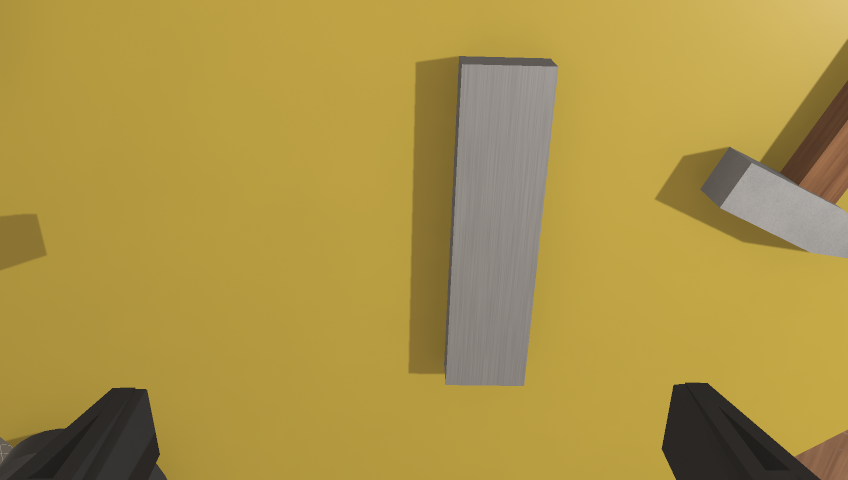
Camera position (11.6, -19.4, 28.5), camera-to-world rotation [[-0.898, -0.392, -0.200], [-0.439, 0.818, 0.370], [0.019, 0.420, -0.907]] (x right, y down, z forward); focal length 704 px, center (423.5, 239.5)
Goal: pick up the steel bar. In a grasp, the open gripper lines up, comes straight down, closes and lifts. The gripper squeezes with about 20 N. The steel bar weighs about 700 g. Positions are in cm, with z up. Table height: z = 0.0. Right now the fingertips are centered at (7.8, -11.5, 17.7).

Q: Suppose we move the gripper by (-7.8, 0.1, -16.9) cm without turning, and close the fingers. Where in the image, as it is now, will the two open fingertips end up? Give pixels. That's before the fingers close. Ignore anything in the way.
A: (459, 228) and (685, 227)

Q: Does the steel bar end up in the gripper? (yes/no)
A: no
